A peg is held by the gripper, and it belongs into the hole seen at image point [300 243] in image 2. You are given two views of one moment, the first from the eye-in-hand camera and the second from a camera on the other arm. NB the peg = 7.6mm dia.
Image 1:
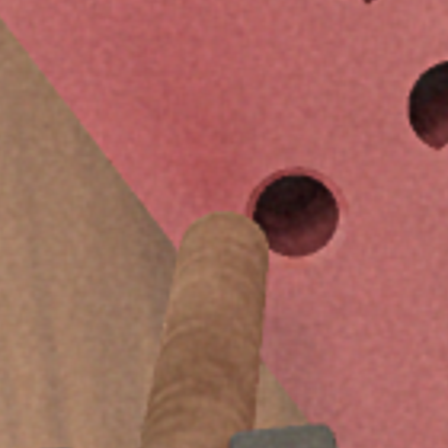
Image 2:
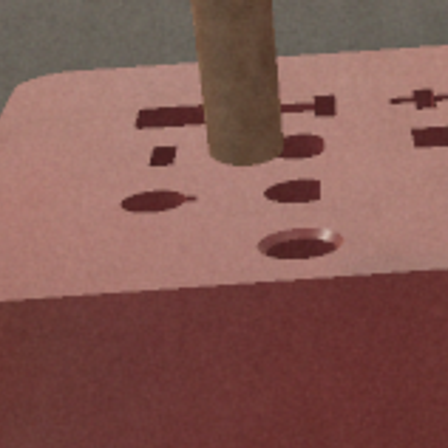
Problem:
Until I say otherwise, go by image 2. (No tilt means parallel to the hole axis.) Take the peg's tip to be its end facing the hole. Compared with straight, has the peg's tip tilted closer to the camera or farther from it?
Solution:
Farther from the camera.
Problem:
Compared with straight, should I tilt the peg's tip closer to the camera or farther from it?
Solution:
Closer to the camera.
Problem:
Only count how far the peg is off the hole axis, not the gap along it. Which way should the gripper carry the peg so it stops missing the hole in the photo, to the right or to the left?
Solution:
It should carry it to the right.
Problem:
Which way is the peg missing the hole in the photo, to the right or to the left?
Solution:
It's missing it to the left.
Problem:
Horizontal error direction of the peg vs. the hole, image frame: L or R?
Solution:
L
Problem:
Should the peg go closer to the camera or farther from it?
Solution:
Farther
